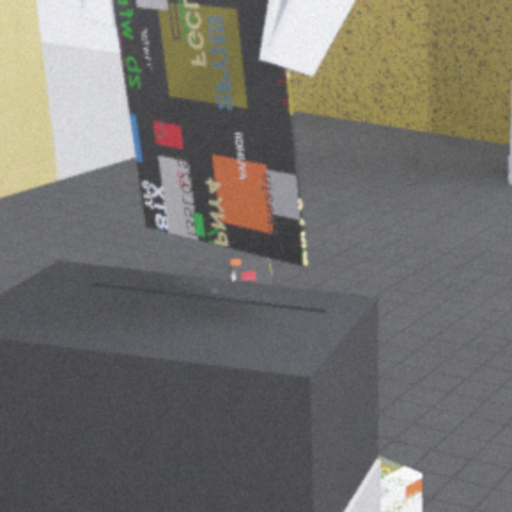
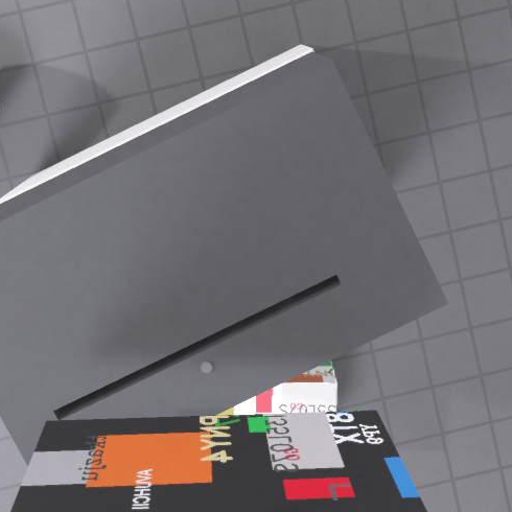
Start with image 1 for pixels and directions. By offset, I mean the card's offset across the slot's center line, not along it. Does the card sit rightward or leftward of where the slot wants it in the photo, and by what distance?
Rightward, 4.0 mm

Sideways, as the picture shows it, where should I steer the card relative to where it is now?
Further left

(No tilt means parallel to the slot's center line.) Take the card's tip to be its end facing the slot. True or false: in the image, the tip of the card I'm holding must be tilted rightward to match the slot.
False

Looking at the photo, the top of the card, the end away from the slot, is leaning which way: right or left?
left

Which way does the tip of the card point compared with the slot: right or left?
Right

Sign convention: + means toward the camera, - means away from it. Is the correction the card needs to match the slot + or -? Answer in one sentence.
The correction is +.

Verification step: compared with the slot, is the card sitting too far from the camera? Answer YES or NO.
YES

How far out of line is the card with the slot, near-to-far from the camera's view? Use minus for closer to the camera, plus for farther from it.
+7.7 mm

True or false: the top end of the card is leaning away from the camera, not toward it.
True

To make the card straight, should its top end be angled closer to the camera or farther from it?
It should be angled closer to the camera.

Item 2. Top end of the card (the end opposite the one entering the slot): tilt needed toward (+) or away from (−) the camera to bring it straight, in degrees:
2°
